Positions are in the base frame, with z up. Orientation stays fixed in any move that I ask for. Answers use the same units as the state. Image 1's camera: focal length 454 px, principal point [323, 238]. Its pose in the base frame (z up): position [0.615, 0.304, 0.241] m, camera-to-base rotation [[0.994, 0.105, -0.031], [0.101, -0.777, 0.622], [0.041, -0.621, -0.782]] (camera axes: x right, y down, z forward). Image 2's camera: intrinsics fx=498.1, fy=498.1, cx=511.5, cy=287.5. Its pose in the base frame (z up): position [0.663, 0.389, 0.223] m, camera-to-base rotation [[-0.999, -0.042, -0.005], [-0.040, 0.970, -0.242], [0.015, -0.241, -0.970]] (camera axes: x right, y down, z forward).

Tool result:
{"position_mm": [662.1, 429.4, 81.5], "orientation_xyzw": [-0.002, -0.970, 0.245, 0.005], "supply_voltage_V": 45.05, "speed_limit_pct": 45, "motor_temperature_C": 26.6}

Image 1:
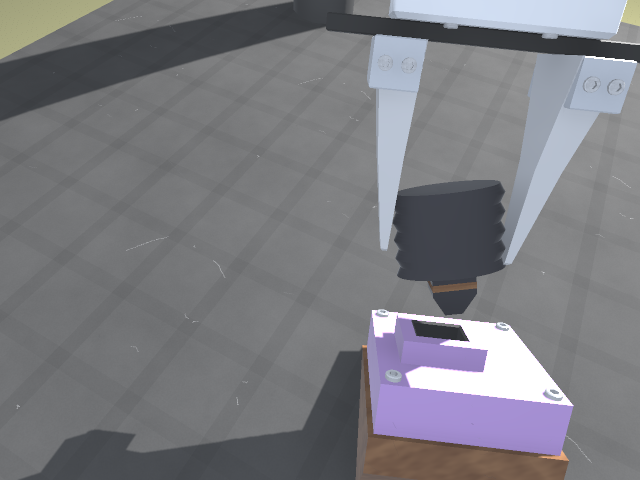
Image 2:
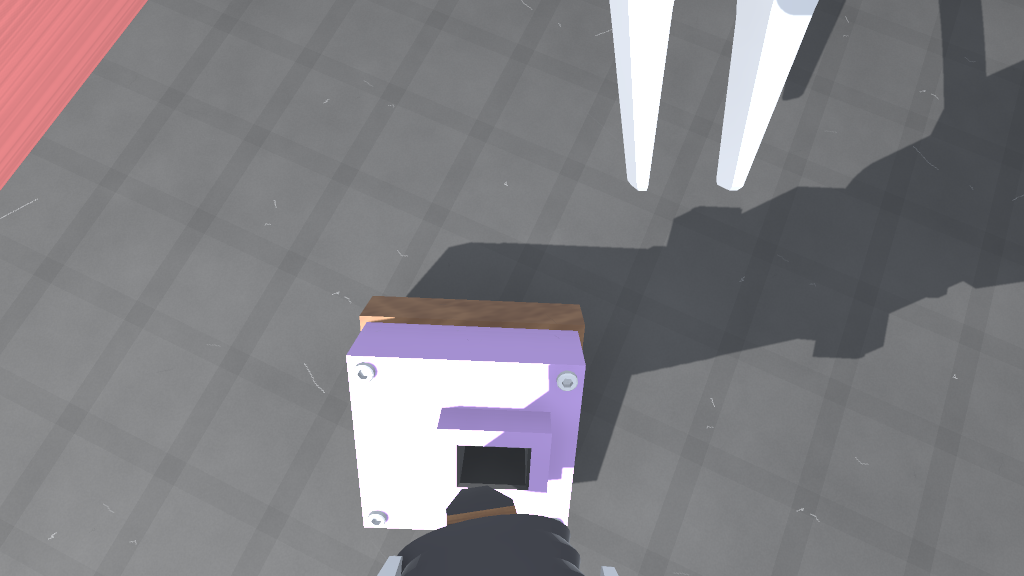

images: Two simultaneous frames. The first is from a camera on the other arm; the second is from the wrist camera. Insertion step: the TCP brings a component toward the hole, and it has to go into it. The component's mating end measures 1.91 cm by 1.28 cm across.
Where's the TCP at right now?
[662.1, 429.4, 81.5]
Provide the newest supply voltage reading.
45.05 V
